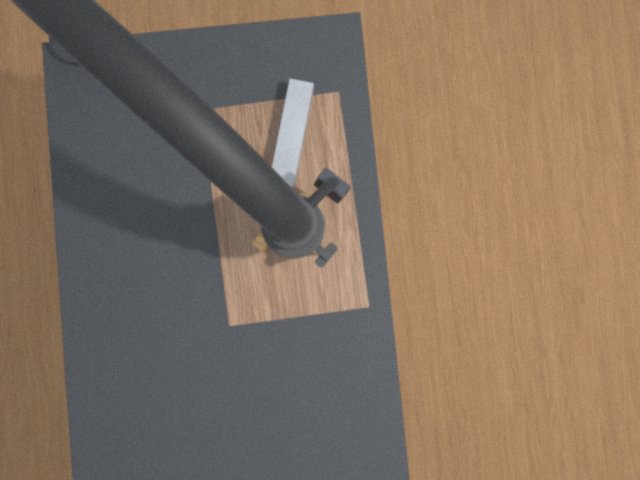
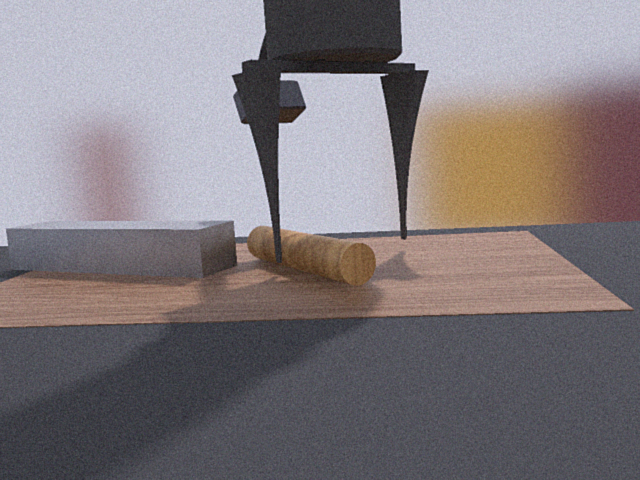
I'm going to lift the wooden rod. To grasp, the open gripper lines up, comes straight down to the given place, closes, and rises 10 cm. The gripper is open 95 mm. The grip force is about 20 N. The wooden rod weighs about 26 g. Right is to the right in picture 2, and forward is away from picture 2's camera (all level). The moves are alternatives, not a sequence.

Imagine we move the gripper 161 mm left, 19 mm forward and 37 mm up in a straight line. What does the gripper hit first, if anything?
The steel bar

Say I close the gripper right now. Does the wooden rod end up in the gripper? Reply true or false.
true

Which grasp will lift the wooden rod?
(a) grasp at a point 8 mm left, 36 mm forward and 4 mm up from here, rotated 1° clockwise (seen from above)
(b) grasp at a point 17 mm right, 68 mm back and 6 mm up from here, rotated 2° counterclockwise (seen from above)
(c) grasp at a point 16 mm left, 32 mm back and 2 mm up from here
(c)

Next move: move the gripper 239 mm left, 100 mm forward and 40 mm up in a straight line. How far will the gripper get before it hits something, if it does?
About 42 mm

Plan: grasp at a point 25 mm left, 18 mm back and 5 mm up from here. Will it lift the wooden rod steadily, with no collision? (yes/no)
yes

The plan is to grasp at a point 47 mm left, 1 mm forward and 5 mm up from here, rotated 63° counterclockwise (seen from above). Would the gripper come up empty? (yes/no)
yes
